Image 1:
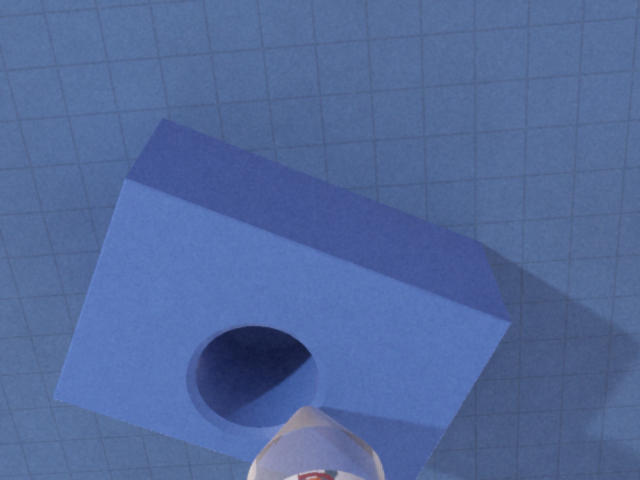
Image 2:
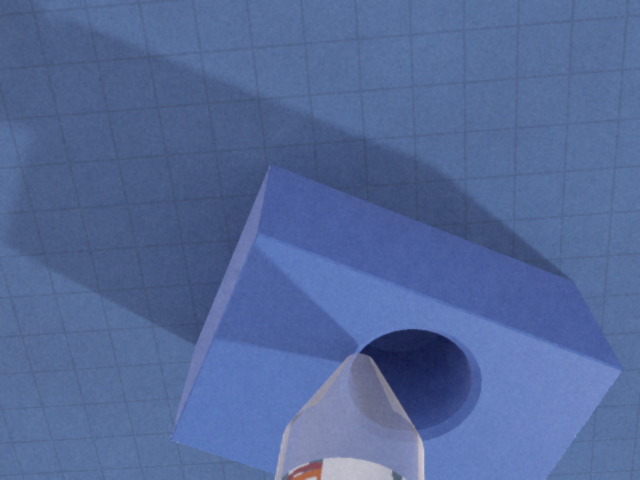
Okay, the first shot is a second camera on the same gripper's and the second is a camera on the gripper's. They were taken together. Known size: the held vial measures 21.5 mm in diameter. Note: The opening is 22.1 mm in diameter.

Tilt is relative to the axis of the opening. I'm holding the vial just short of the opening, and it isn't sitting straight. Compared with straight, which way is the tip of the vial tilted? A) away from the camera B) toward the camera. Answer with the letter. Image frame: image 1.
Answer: A

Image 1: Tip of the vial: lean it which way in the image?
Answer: Right

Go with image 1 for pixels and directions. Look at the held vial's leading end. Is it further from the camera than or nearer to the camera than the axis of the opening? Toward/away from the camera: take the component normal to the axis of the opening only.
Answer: further

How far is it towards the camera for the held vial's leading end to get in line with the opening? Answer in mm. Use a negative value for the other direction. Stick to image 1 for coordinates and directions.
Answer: 5
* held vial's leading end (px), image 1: (308, 419)
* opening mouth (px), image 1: (256, 383)
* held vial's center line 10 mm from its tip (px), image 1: (312, 451)
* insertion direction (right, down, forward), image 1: [0.01, -0.44, 0.90]
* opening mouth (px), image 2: (410, 386)
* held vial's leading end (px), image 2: (359, 365)
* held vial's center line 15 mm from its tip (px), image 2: (354, 430)
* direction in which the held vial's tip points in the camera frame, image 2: [0.10, -0.54, 0.84]
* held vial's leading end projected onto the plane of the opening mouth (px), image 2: (359, 358)
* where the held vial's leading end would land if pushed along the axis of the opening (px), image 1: (308, 411)

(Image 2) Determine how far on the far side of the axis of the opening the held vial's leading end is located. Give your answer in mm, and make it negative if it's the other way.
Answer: -7
